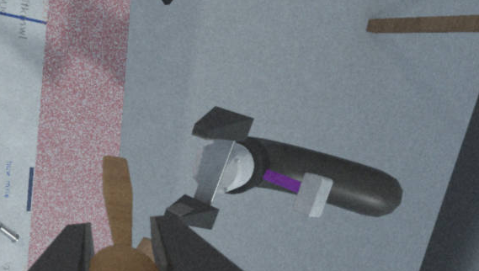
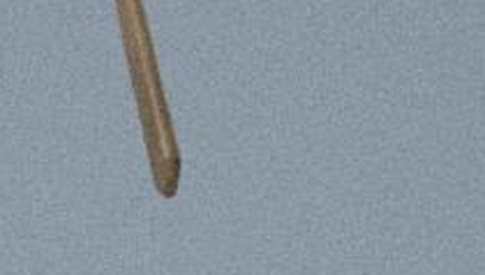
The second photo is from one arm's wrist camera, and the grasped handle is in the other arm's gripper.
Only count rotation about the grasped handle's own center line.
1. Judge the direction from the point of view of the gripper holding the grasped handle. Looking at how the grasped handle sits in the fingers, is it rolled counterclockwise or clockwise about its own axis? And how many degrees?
14 degrees clockwise
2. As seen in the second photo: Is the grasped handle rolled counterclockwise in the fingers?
yes
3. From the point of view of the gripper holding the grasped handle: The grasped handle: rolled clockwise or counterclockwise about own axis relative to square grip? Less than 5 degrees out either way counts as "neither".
clockwise
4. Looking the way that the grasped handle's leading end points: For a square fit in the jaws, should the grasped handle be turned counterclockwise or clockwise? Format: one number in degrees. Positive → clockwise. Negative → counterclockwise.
-14
